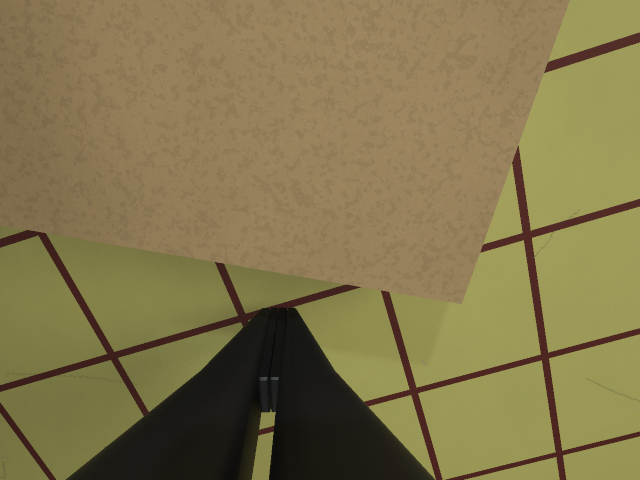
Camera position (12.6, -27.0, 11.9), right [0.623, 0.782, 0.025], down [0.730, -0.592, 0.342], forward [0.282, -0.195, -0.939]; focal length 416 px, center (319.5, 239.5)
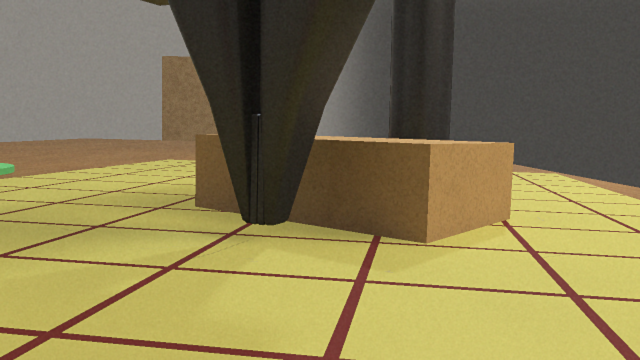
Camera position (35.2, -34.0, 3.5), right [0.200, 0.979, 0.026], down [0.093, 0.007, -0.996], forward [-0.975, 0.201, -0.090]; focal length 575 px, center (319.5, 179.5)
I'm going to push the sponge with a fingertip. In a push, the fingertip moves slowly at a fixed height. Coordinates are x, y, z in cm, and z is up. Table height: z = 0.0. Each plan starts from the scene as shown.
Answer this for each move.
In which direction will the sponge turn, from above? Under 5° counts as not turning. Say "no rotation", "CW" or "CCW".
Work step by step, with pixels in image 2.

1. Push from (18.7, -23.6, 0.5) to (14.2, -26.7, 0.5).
Center of mass: (349, 175)
Path: (531, 226) to (395, 207)
The line of the push goes through the center of mass.
That leaves almost no lever to turn it.
Answer: no rotation

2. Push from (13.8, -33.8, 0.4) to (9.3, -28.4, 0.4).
Center of mass: (349, 175)
Path: (206, 208) to (324, 194)
Looking along the push, its line passes 2.5 cm left of the center of mass.
Pushing on the left turns it clockwise.
Answer: CW
